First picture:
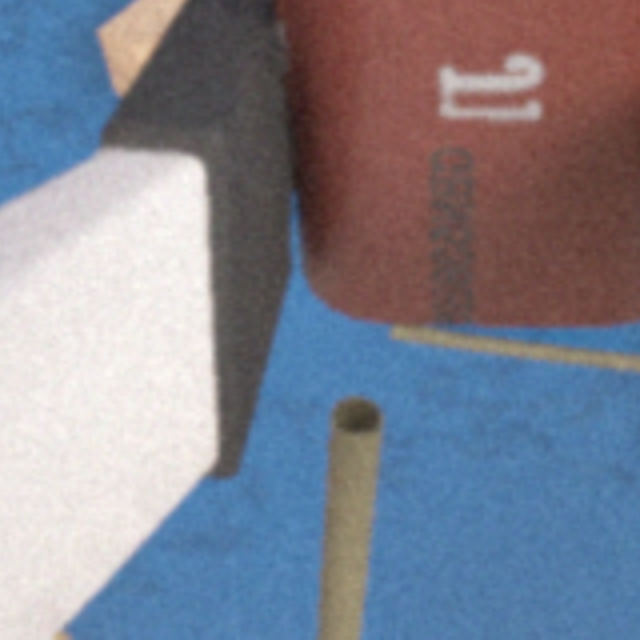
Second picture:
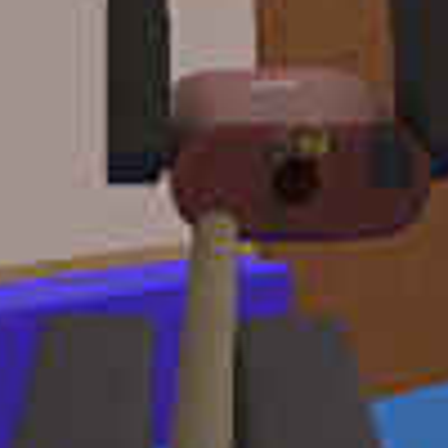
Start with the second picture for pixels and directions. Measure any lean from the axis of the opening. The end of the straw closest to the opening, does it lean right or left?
It leans right.

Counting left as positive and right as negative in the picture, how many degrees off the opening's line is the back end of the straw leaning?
5°

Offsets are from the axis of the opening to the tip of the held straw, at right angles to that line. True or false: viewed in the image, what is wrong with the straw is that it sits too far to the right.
False

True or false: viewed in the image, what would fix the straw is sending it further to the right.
True

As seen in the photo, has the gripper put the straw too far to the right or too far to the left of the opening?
It has put it too far to the left.
